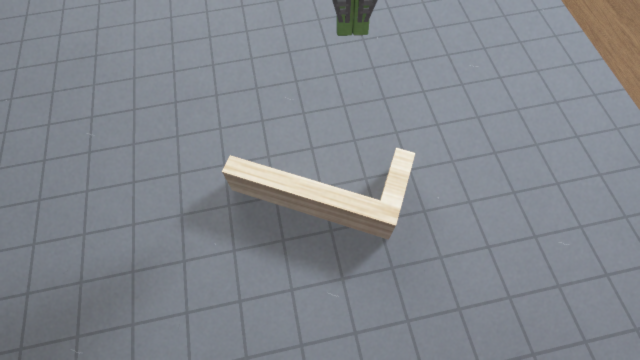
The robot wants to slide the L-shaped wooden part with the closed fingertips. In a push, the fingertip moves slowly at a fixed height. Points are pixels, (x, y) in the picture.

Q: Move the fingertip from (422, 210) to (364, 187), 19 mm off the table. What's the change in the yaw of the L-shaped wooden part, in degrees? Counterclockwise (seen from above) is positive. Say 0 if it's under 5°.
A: 12
